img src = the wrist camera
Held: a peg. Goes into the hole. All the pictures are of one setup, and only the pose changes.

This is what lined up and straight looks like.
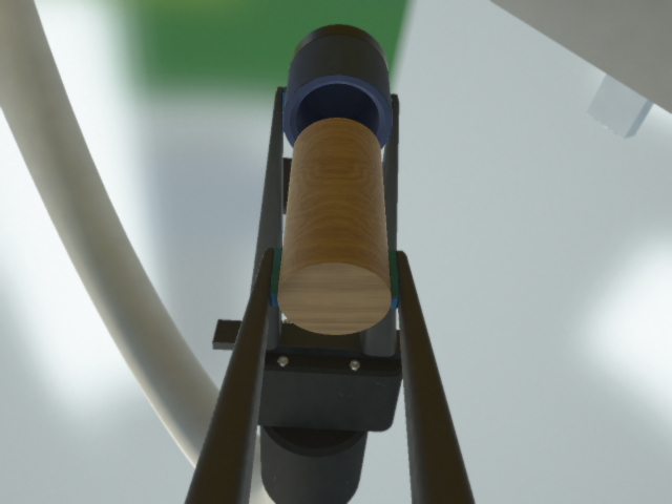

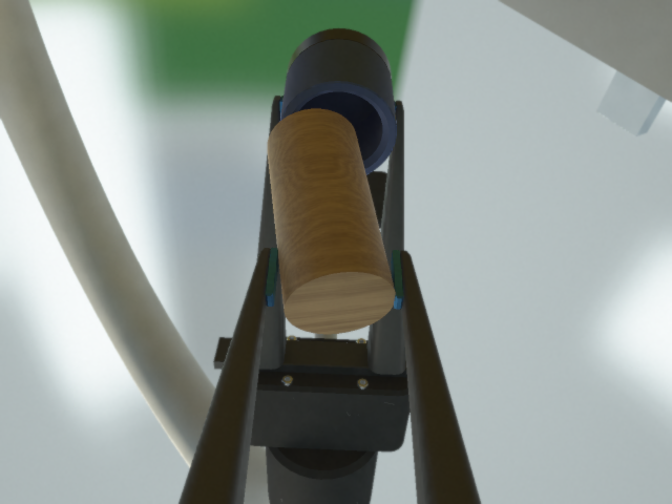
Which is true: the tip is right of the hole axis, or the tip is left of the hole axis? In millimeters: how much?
7.4 mm left
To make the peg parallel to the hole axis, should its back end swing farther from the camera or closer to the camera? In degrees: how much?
6° closer
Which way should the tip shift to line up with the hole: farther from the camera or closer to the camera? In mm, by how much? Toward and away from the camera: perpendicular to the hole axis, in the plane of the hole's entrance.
0.5 mm closer
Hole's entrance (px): x=337, y=135

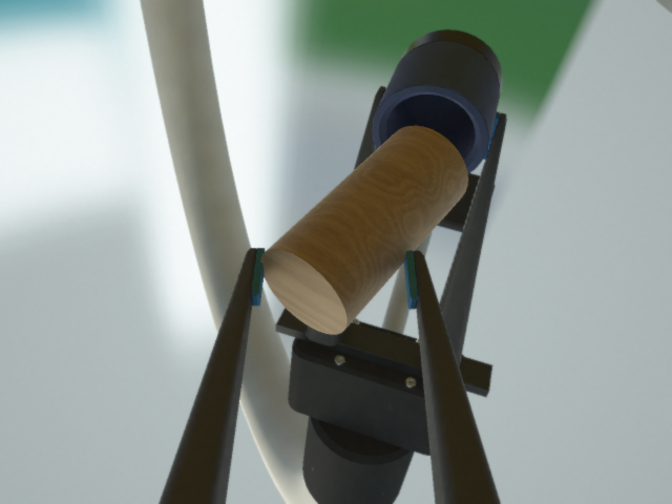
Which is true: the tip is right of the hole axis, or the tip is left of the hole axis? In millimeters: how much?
2.1 mm right
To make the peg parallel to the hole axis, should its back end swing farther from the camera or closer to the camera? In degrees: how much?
5° closer
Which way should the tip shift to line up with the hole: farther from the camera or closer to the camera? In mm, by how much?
0.9 mm closer
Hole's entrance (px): x=428, y=137

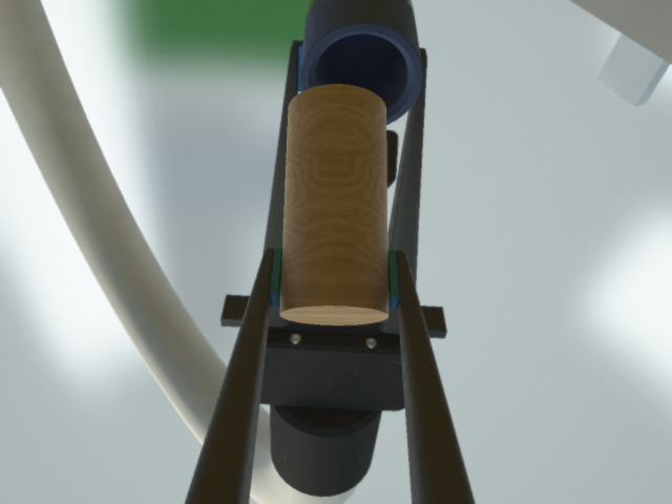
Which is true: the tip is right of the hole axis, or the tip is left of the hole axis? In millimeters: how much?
6.7 mm left
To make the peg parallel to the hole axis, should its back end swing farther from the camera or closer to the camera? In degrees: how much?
24° closer
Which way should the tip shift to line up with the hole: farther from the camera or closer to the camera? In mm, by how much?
0.2 mm farther
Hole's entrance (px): x=361, y=81

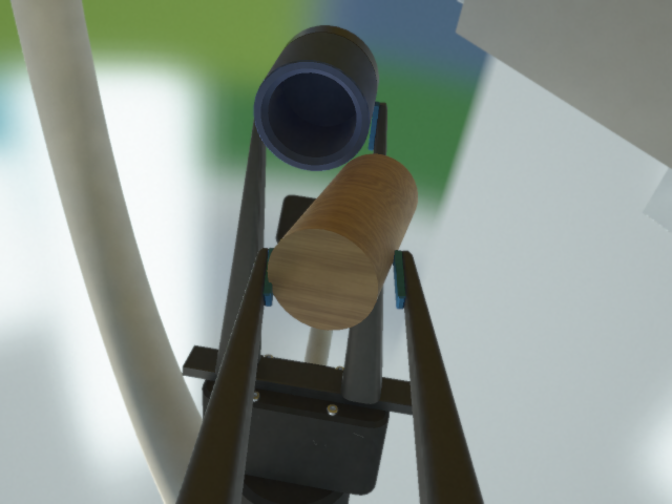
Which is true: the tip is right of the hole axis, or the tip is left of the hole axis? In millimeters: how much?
25.0 mm right
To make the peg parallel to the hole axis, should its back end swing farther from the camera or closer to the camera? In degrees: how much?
8° farther
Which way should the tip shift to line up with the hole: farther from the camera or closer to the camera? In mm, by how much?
16.8 mm closer
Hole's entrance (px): x=310, y=119

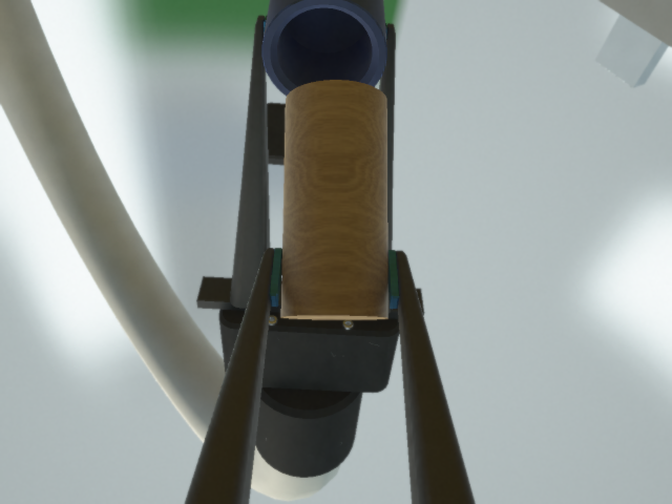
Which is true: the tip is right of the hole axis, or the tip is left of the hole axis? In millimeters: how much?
3.6 mm right
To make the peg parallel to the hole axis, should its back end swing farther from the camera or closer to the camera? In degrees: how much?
30° closer
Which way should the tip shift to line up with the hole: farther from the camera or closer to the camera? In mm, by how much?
1.0 mm closer
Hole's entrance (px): x=324, y=57

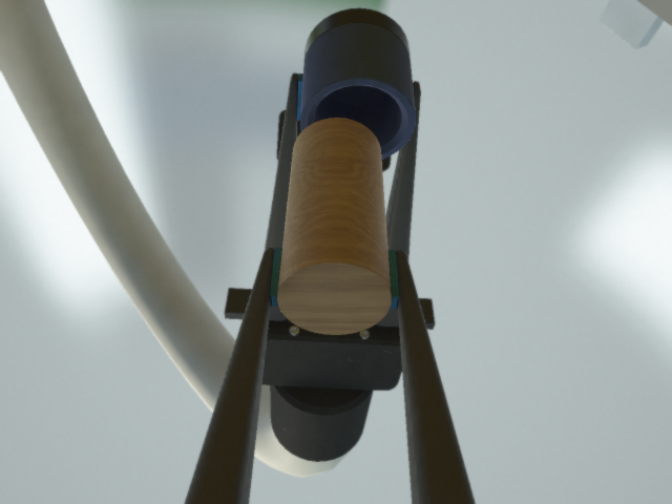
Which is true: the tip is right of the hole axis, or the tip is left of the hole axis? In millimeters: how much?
6.3 mm left
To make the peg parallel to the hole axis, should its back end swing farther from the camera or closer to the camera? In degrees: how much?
10° farther
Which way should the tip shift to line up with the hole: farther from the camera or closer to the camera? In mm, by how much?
2.8 mm closer
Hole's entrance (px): x=357, y=125

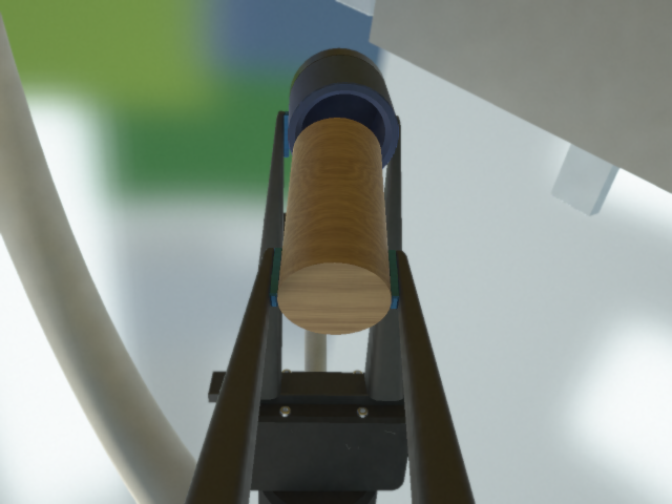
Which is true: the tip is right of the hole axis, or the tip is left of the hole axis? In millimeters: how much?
2.7 mm left
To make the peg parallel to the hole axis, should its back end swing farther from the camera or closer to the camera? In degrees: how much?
9° closer
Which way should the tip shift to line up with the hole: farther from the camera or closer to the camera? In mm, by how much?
0.2 mm closer
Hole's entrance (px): x=343, y=137
